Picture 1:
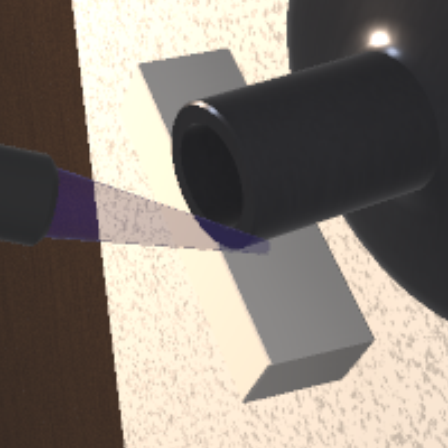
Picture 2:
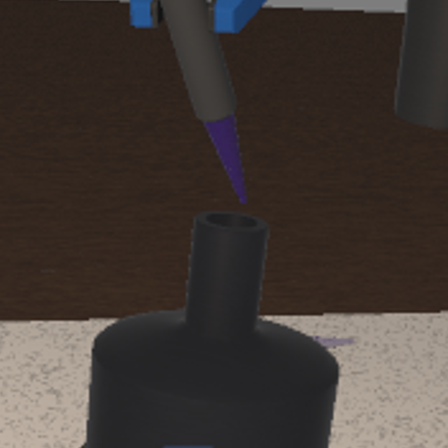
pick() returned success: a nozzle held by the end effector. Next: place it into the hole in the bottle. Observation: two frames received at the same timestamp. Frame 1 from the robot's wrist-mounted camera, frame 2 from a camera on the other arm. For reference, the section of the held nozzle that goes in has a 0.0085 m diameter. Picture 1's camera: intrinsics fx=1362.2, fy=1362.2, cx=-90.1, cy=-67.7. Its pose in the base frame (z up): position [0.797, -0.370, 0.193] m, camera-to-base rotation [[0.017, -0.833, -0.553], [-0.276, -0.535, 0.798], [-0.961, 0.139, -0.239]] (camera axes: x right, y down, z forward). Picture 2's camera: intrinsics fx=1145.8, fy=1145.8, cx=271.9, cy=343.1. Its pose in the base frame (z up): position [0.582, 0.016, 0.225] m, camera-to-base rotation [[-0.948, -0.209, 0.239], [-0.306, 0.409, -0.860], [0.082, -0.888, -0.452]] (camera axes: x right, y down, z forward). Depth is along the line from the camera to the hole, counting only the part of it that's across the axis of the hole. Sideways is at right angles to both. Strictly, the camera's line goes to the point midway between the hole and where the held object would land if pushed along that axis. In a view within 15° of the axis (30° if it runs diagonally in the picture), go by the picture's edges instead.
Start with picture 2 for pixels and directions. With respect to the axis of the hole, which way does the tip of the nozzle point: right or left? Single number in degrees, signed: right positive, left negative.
20

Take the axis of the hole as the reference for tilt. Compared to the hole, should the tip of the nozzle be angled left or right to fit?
Left.

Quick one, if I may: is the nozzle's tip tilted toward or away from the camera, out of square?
Away

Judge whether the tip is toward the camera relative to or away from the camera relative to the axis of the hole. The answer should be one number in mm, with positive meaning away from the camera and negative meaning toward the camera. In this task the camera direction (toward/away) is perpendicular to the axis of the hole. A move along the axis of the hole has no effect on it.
14.5

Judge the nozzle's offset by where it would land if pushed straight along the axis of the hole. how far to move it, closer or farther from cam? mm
closer, 14.5 mm

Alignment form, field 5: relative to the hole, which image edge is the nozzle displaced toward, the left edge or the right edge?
Right edge

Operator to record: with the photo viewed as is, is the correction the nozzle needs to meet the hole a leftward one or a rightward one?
Leftward
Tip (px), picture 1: (266, 247)
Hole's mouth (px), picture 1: (210, 175)
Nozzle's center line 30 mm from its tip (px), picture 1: (32, 198)
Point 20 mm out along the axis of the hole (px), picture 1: (78, 216)
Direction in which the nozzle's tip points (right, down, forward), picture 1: [0.97, 0.22, 0.11]
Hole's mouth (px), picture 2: (231, 220)
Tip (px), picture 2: (244, 202)
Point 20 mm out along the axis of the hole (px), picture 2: (240, 145)
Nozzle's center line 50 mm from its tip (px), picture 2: (194, 36)
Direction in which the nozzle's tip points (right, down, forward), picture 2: [0.23, 0.75, 0.62]
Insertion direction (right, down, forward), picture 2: [-0.12, 0.93, 0.35]
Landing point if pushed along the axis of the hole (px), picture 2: (243, 208)
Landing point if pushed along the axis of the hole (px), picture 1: (279, 243)

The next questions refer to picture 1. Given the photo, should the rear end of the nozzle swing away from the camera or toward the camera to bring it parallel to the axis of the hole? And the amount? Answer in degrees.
Toward, 5°

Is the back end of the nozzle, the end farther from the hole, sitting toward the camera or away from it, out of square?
Away from it
